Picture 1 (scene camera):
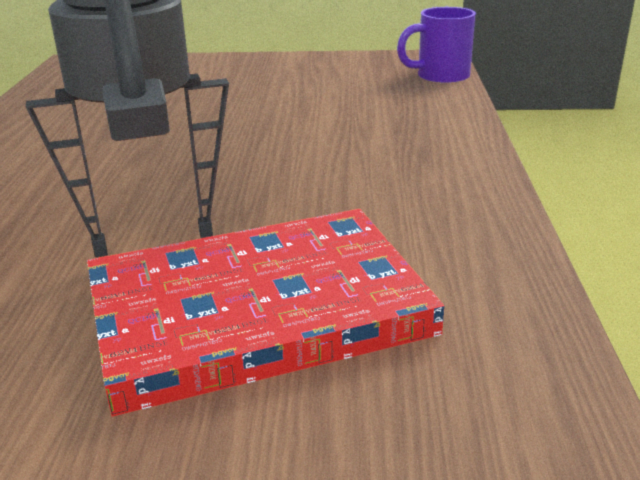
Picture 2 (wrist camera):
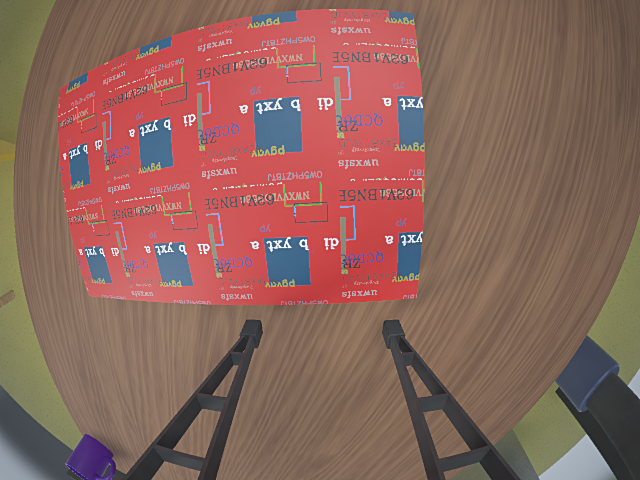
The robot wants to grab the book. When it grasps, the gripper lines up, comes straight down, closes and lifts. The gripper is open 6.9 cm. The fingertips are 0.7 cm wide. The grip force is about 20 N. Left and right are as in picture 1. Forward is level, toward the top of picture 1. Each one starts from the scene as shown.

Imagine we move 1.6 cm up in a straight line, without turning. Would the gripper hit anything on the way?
No.

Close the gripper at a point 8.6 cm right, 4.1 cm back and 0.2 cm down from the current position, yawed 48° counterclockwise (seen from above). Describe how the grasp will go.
A finger hits the book on the way in.
